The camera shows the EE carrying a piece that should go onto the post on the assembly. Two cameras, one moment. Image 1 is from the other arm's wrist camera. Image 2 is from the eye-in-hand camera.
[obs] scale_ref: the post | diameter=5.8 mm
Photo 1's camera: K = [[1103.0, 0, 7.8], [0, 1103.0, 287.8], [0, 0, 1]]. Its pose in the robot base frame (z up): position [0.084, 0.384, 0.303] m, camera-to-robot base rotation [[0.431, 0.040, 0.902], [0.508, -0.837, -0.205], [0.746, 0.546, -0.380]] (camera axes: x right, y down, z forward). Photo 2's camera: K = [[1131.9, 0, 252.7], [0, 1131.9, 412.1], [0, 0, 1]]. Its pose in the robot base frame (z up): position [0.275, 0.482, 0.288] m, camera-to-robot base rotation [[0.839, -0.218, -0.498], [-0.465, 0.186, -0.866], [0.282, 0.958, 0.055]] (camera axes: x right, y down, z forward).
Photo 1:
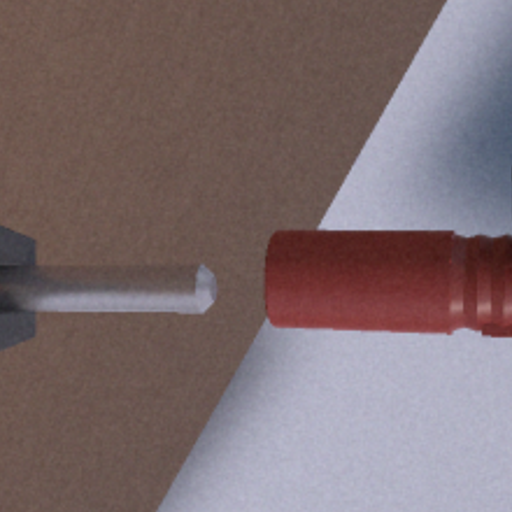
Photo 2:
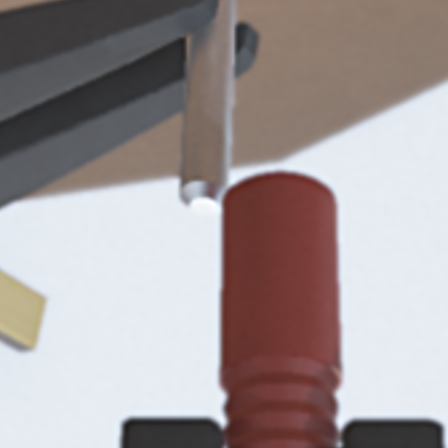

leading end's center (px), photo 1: (274, 278)
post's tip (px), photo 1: (213, 288)
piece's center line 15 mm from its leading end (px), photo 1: (400, 281)
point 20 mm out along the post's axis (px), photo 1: (391, 288)
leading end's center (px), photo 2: (279, 203)
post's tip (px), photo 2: (203, 206)
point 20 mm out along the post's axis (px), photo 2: (196, 363)
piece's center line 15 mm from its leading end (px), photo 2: (280, 329)
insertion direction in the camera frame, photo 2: [0.02, -0.90, 0.43]
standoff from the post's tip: 5 mm
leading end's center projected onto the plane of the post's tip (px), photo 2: (279, 166)
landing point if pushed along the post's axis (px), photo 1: (236, 278)
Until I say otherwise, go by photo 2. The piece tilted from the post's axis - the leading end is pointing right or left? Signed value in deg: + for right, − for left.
-1
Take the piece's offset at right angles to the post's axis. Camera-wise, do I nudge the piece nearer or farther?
farther
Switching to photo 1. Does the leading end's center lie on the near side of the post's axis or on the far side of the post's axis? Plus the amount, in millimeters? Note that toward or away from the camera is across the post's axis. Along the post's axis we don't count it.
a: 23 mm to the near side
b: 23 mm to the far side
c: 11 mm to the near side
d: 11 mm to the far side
d
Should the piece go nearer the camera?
Yes
